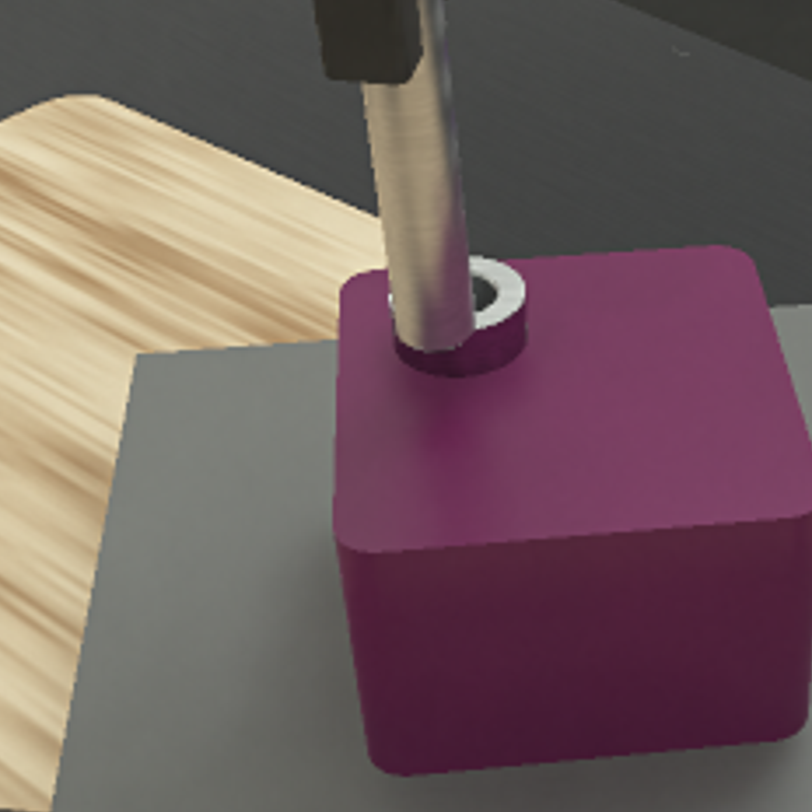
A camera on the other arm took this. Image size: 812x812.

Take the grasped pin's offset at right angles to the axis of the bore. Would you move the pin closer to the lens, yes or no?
No
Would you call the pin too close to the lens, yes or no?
Yes
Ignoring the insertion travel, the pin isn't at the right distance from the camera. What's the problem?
It's too close to the camera.
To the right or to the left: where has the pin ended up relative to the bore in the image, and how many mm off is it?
To the left, 4 mm
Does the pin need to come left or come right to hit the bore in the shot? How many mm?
Right, 4 mm
